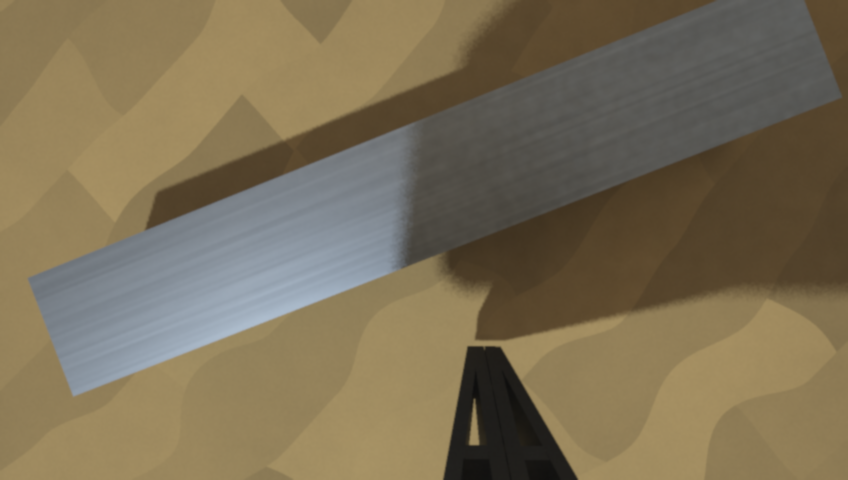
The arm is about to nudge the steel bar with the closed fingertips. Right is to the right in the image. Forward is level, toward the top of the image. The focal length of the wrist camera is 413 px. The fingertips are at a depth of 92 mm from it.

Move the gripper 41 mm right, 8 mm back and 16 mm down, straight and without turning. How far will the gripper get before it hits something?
About 19 mm

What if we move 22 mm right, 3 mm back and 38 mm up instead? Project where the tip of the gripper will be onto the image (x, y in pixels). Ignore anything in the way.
(688, 463)

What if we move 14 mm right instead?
(545, 357)

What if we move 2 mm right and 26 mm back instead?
(490, 473)
